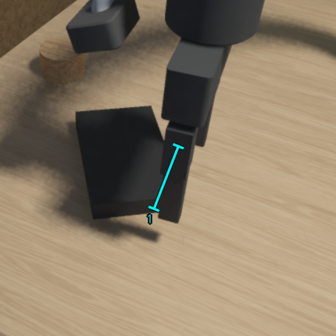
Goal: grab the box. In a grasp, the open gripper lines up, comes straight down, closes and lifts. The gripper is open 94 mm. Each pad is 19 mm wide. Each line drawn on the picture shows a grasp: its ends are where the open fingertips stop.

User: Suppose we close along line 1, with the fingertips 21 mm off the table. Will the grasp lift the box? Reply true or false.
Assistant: false
